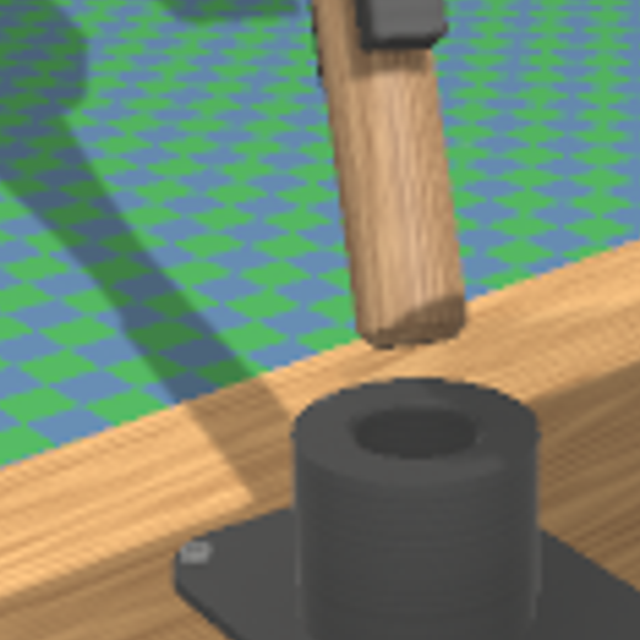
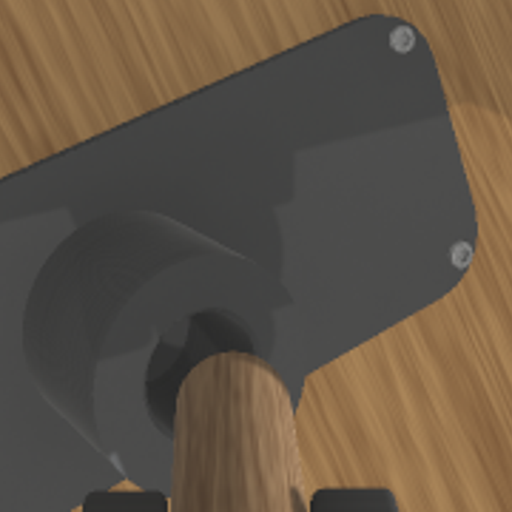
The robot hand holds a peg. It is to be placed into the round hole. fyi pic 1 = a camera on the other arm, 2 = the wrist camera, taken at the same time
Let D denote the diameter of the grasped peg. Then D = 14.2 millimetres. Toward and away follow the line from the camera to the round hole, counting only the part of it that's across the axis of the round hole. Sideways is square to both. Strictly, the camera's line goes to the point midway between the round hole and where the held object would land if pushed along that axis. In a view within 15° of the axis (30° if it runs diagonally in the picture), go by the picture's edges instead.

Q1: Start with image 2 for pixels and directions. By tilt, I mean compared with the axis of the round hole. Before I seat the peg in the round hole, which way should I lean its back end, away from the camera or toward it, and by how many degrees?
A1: Away from the camera, by 22 degrees.
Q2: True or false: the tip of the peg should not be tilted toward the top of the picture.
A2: True
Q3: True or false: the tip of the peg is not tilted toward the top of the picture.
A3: False
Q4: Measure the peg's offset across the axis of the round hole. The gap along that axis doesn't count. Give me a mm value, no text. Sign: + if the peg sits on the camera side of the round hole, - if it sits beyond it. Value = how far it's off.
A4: 1.5
